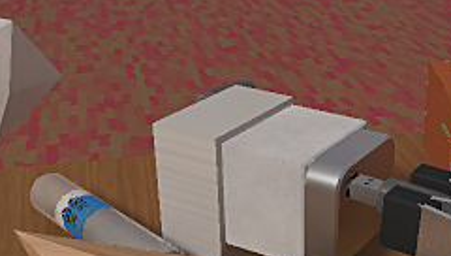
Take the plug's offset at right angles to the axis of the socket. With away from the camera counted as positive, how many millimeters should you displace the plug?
3 mm
